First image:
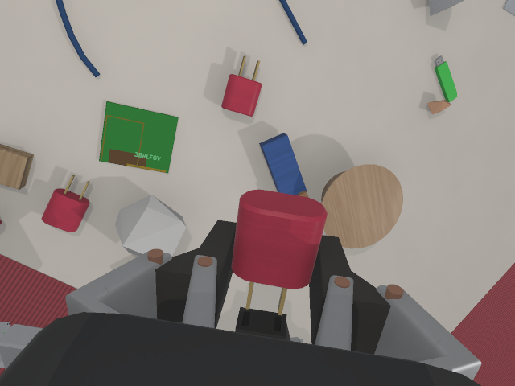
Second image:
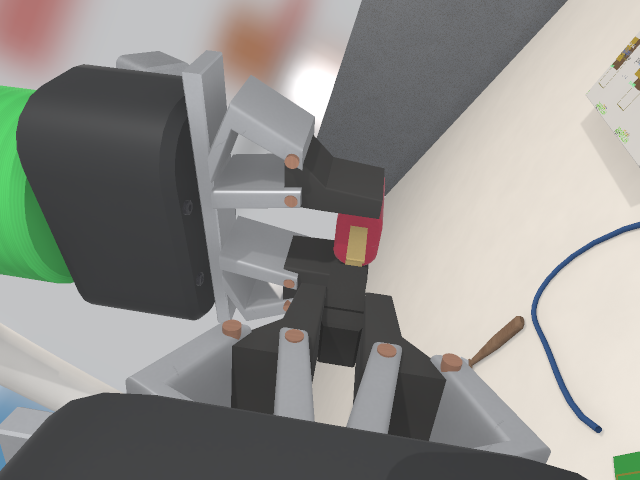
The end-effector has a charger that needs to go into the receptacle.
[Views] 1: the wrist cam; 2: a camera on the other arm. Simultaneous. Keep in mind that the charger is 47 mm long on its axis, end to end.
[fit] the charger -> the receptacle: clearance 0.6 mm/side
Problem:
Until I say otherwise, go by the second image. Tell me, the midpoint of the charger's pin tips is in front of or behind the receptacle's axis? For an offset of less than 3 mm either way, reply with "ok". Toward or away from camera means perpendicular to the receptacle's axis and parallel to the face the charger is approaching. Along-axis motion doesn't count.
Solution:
ok
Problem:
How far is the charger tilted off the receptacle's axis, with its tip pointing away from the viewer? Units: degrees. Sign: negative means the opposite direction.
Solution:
+2
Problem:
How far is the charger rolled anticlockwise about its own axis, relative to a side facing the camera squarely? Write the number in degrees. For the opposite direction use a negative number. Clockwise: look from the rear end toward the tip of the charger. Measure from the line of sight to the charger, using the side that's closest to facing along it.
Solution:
+2
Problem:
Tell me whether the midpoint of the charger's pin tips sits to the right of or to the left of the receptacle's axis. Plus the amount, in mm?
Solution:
1.7 mm right
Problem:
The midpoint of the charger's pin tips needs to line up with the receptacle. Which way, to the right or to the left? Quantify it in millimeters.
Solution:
1.7 mm left
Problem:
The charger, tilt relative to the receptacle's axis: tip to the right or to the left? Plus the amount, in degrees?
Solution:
0°
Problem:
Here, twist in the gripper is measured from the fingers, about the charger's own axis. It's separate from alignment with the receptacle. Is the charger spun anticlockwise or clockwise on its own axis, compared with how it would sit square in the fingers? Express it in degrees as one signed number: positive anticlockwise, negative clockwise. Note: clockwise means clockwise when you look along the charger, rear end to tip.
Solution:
0
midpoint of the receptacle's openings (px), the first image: (261, 321)
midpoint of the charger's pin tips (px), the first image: (264, 307)
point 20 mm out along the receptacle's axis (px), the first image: (267, 281)
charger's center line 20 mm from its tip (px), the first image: (271, 266)
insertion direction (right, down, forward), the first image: [-0.10, 0.90, 0.43]
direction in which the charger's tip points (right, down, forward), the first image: [-0.13, 0.89, 0.43]
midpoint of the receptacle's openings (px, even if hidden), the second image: (346, 285)
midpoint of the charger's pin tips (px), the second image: (352, 274)
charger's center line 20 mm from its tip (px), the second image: (357, 235)
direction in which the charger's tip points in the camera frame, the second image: [-0.14, 0.67, -0.73]
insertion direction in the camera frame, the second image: [-0.14, 0.64, -0.75]
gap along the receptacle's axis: 5.9 mm
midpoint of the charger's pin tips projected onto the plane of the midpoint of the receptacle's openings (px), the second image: (351, 286)
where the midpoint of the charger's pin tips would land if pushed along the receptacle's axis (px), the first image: (262, 318)
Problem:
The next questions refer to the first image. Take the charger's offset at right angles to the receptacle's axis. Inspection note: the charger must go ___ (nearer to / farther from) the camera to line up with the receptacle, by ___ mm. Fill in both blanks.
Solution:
Nearer to, 1.7 mm
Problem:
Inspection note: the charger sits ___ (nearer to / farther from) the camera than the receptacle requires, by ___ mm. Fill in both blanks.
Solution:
Farther from, 1.7 mm
